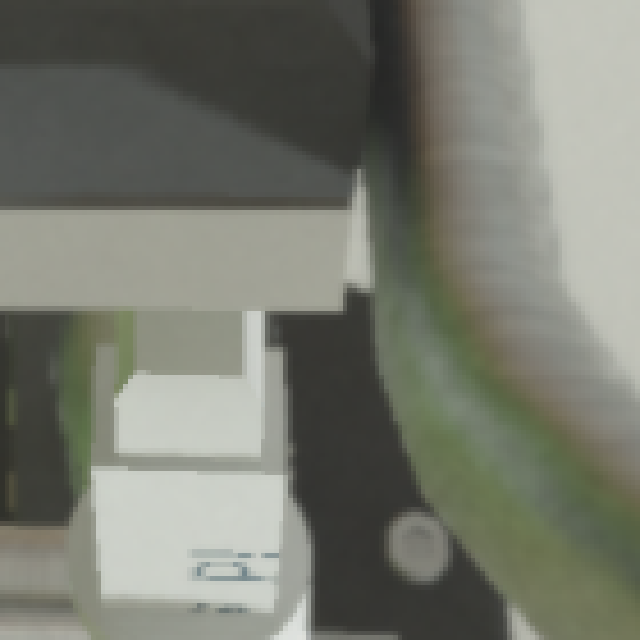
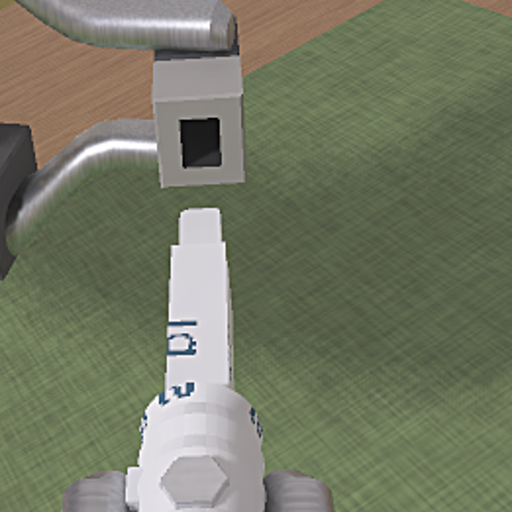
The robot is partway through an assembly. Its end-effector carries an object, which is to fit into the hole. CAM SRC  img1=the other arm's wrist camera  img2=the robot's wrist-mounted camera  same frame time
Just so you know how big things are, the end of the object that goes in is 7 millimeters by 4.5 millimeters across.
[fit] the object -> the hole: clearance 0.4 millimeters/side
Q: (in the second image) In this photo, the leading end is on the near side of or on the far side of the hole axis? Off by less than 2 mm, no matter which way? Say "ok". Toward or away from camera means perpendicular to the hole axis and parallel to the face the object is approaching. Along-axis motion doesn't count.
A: ok
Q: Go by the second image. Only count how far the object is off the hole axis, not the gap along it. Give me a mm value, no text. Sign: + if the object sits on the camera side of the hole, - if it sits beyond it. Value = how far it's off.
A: 1.4
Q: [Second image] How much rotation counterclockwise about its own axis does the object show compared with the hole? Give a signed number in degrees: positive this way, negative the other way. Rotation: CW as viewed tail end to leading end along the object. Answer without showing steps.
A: +1.5
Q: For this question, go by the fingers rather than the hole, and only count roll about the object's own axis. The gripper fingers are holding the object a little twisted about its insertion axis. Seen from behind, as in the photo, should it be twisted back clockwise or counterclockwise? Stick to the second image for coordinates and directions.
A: Clockwise
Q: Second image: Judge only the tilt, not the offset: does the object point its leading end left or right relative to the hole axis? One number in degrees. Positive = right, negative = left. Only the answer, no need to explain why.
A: +1.0
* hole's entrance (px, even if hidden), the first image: (158, 164)
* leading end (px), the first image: (189, 337)
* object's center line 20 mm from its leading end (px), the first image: (188, 479)
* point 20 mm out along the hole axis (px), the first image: (160, 336)
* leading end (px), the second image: (202, 226)
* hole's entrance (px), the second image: (200, 143)
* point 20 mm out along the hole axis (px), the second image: (203, 234)
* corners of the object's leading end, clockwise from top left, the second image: (186, 209), (215, 207), (218, 242), (190, 244)
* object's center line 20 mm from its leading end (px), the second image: (202, 343)
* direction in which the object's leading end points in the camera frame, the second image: [0.04, -0.58, 0.82]
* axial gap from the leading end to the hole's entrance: 20.2 mm
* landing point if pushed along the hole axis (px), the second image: (200, 134)
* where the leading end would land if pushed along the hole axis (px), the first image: (191, 164)
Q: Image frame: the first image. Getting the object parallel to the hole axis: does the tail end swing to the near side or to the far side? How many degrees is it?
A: 1.0° to the far side
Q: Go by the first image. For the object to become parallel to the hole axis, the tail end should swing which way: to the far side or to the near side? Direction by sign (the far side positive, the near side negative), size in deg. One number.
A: +1.0
